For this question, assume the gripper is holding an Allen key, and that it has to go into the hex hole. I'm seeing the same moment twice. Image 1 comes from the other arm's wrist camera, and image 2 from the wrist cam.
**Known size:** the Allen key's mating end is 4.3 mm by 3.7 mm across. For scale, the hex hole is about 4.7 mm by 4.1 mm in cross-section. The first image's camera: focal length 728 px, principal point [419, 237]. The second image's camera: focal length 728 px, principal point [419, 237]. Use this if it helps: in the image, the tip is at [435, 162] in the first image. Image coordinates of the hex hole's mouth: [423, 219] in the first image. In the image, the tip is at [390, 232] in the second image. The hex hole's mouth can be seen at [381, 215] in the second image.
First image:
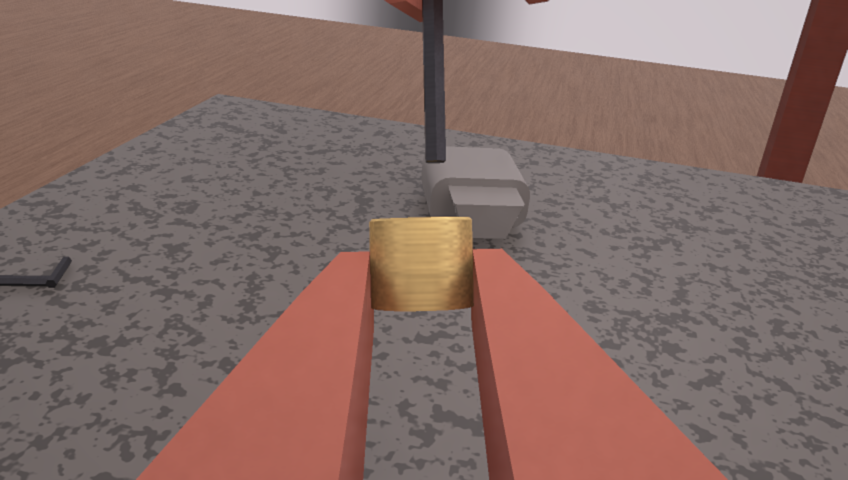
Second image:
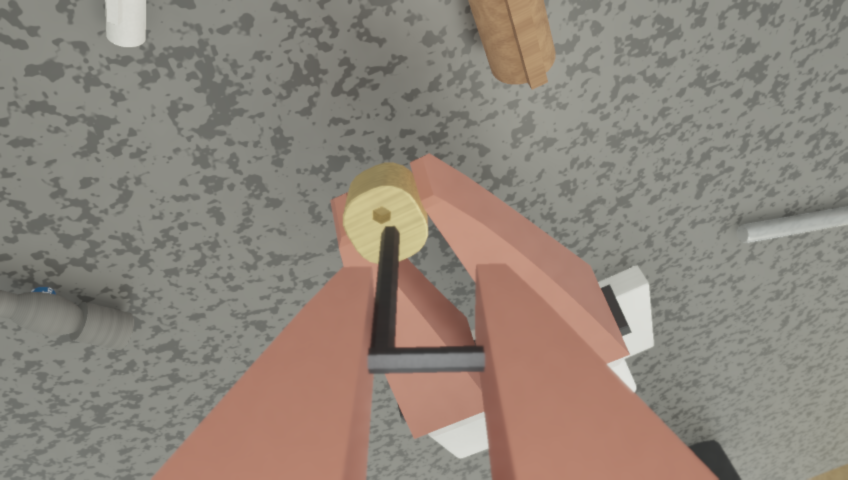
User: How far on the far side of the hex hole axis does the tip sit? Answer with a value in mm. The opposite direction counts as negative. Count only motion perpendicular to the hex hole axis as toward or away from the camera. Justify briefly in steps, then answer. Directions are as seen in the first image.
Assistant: The first image: tip at [435, 162], hex hole at [423, 219]
The second image: tip at [390, 232], hex hole at [381, 215]
Let g be the gap along the axis, d the offset away from the first image's camera, and s the offset to the right in the first image
s ≈ 2.5 mm
In the first image it looks 10.6 mm out along the axis: 1.0 g - 0.02 d = 10.6
In the second image it looks 3.6 mm out along the axis: 0.42 g - 0.77 d - 0.49 s = 3.6
Solving: g = 10.6 mm, d = -0.5 mm
Answer: -0.5

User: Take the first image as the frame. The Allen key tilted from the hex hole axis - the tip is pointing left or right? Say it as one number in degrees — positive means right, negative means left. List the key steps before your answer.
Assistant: Tip at [435, 162]
20 mm back along its center line: [433, 56]
If it were straight, that would be at [433, 56]
The difference has a component of 0.0 px right
At about 5.33 px/mm, that's 0.0 / 5.33 = 0.0 mm
Its back end leans asin(0.0 / 20) = 0° that way
Answer: 0

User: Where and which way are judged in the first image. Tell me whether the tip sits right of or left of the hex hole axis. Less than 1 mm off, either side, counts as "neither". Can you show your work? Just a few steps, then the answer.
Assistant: Tip at [435, 162], hex hole at [423, 219]
Gap along the axis ≈ 10.6 mm
Pushed straight in, it lands at [436, 218]
Its miss has a component of 13.5 px right
Scale that way ≈ 5.32 px/mm
Offset = 13.5 / 5.32 = 2.5 mm
Answer: right
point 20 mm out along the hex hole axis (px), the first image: [421, 113]
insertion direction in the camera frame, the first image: [0.02, 1.00, 0.00]
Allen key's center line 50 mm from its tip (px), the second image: [381, 368]
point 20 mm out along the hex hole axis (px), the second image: [377, 255]
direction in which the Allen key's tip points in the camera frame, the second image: [0.00, -0.44, 0.90]
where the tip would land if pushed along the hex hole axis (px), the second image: [392, 213]
